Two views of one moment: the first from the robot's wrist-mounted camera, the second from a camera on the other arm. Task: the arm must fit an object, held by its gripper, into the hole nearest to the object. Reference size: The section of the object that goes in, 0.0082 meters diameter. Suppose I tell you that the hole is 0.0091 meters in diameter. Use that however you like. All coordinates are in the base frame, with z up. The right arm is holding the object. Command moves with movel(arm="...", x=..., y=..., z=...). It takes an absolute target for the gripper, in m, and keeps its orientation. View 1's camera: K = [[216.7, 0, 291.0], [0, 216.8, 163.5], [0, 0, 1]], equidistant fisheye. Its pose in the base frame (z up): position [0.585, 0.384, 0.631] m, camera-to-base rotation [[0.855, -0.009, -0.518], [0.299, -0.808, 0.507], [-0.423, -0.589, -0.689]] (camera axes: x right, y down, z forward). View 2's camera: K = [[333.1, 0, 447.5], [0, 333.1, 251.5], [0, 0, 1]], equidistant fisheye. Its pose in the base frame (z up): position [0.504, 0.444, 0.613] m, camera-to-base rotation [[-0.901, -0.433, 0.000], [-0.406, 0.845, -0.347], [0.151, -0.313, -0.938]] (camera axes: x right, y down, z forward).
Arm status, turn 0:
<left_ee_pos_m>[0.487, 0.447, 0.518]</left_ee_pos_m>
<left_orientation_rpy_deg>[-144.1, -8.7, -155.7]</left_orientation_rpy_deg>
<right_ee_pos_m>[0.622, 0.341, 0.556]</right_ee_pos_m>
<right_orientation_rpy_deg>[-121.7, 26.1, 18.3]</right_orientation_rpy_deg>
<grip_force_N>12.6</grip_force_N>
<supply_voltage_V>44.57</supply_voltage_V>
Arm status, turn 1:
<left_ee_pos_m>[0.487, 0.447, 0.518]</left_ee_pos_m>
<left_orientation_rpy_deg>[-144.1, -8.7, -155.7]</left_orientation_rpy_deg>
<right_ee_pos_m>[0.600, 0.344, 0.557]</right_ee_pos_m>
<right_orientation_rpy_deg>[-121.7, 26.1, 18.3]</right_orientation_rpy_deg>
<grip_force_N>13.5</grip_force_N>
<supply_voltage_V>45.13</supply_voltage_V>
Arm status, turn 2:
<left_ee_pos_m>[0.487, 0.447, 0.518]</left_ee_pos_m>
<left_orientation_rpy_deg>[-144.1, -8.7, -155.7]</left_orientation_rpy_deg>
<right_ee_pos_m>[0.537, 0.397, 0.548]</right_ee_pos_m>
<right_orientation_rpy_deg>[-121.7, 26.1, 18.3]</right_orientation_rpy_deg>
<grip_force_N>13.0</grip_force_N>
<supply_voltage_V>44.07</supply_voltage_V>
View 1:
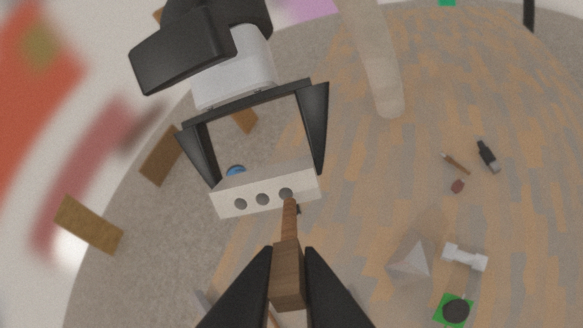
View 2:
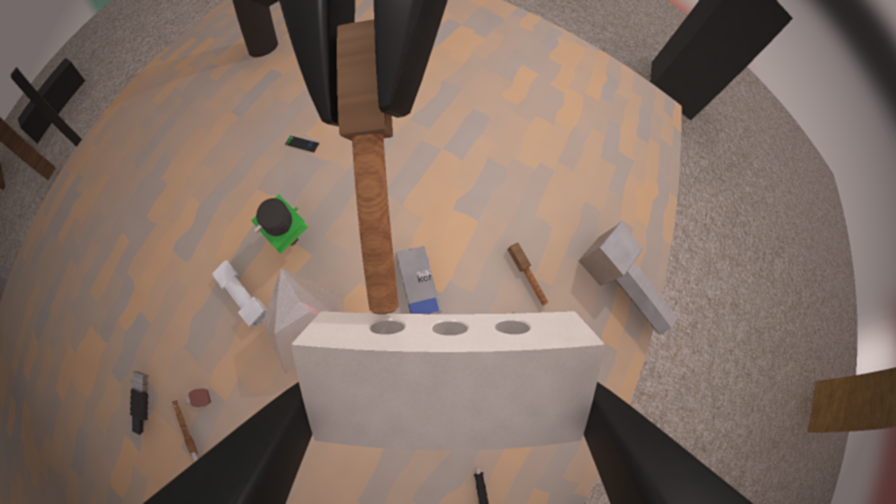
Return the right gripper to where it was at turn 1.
movel(arm="right", x=0.600, y=0.344, z=0.557)
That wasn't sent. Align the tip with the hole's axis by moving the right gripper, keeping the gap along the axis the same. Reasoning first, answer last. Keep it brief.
Now at [0.537, 0.397, 0.548]
Move by [-0.002, 0.002, 0.004]
x: 0.537 - 0.002 = 0.535
y: 0.397 + 0.002 = 0.399
z: 0.548 + 0.004 = 0.552
Answer: movel(arm="right", x=0.535, y=0.399, z=0.552)
